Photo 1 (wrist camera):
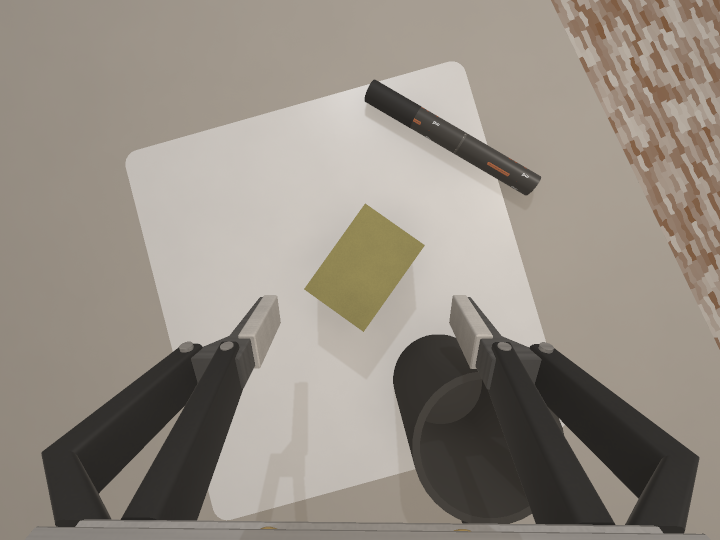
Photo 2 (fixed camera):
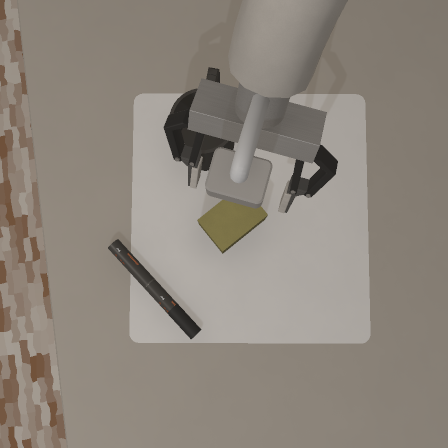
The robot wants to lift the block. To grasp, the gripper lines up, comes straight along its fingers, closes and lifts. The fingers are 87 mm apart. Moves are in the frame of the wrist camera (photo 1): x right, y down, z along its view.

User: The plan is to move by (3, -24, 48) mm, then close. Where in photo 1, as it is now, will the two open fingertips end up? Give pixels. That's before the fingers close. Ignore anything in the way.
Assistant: (302, 263) and (432, 263)

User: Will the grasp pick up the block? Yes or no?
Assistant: Yes

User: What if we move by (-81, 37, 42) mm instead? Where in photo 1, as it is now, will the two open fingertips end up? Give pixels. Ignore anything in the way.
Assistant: (172, 358) and (305, 358)

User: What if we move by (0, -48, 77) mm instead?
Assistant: (306, 233) and (420, 232)
